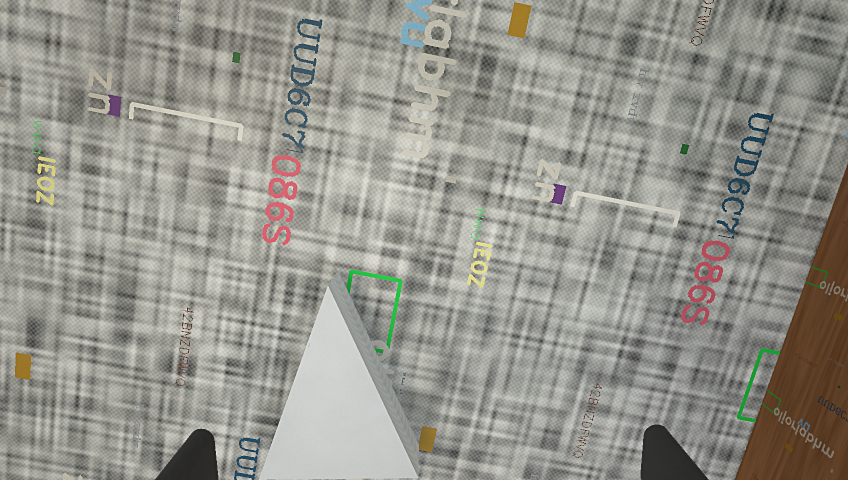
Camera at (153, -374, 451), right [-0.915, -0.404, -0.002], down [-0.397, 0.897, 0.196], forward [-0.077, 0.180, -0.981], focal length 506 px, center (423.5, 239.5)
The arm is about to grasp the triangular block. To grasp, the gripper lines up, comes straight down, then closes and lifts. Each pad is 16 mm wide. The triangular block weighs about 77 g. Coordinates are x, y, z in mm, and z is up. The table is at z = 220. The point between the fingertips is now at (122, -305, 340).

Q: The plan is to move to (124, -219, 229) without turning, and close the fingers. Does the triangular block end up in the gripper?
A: Yes
